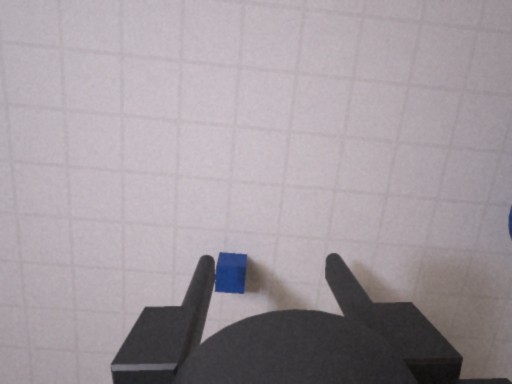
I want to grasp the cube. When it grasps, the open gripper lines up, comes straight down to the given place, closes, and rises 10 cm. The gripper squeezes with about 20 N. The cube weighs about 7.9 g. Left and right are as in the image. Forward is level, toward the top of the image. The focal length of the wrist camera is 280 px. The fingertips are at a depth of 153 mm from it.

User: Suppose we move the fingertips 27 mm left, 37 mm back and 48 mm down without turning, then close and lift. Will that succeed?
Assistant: Yes

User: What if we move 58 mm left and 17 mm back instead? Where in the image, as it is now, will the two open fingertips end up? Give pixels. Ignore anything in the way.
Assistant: [111, 297] and [219, 296]

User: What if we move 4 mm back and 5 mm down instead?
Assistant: [216, 271] and [322, 269]
